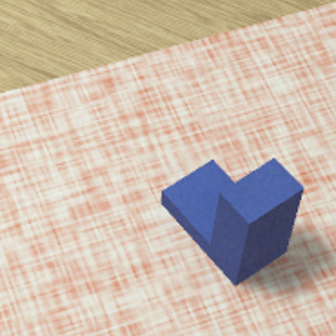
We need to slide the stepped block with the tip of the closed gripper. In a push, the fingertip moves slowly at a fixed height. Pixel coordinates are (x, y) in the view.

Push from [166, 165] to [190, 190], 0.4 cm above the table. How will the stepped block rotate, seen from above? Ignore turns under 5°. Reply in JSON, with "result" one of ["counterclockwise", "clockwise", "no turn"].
{"result": "no turn"}
